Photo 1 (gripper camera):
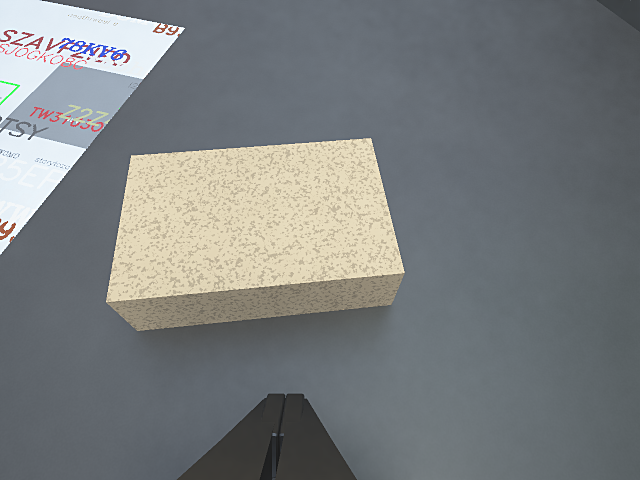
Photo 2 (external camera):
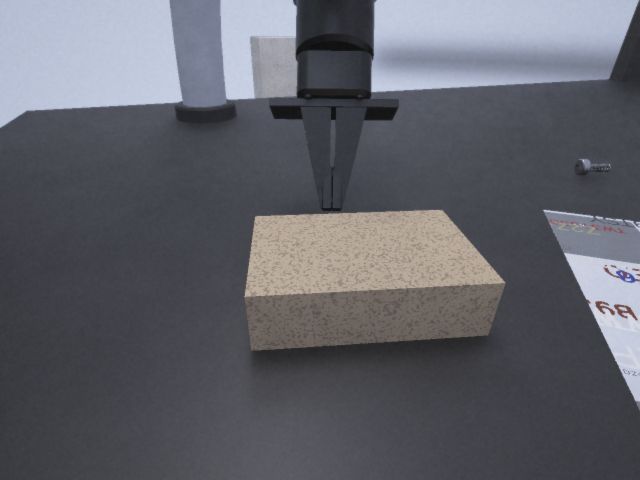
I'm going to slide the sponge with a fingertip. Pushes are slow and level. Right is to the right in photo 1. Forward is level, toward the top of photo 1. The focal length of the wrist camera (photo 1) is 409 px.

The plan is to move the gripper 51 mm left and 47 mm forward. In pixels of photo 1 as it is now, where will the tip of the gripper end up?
(165, 287)

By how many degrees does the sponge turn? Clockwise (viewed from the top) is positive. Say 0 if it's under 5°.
16
